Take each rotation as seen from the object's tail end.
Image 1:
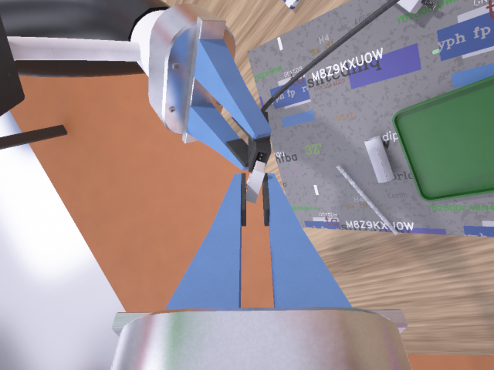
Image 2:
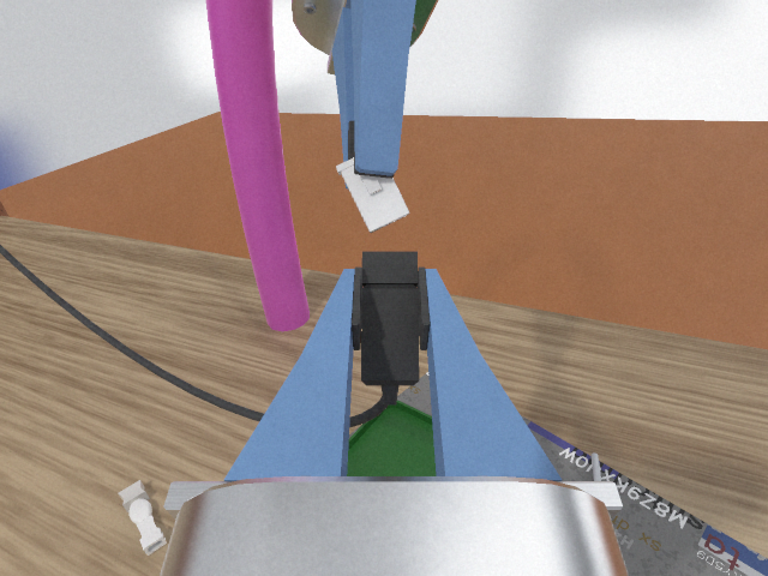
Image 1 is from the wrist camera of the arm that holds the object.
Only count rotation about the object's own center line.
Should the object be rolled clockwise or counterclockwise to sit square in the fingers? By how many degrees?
Counterclockwise, 17.1°
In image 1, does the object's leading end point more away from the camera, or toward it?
Away
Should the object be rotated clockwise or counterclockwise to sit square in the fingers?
Counterclockwise
